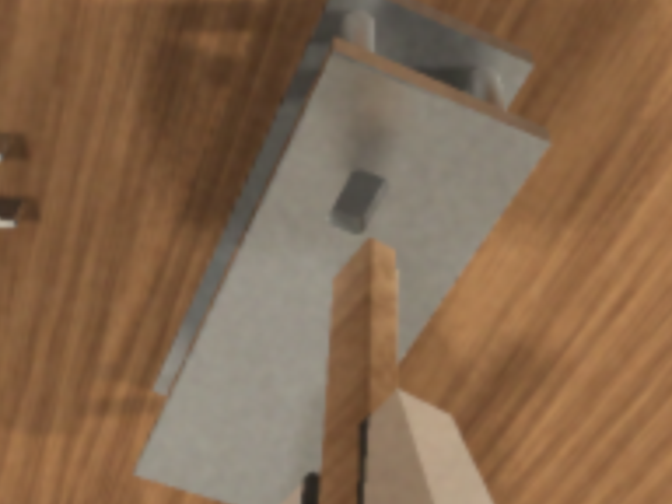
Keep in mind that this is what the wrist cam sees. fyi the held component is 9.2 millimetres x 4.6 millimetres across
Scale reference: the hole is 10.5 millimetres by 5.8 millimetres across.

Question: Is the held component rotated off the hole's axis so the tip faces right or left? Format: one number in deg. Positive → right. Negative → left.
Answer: 0

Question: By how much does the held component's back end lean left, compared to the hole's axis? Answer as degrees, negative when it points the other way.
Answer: 0

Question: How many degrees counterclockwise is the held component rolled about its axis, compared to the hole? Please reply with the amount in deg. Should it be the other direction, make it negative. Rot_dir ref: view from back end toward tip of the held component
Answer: -9

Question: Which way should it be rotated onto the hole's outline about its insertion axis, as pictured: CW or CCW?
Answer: CCW

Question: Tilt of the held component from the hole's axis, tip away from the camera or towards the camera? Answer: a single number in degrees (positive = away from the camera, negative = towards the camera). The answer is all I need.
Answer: 0

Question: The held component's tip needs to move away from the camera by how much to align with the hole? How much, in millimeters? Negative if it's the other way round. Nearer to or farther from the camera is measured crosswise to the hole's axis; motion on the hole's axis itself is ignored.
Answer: -0.4

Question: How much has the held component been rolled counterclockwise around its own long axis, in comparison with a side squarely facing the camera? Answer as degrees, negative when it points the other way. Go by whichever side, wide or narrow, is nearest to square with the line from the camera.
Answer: -33
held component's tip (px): [364, 267]
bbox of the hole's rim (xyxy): [324, 166, 392, 236]
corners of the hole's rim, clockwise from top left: [354, 166], [392, 181], [361, 236], [324, 222]
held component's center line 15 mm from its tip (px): [361, 344]
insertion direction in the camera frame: [0.06, -0.70, 0.71]
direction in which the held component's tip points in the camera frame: [0.06, -0.70, 0.71]
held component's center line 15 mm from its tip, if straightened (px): [361, 344]
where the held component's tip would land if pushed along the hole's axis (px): [365, 205]
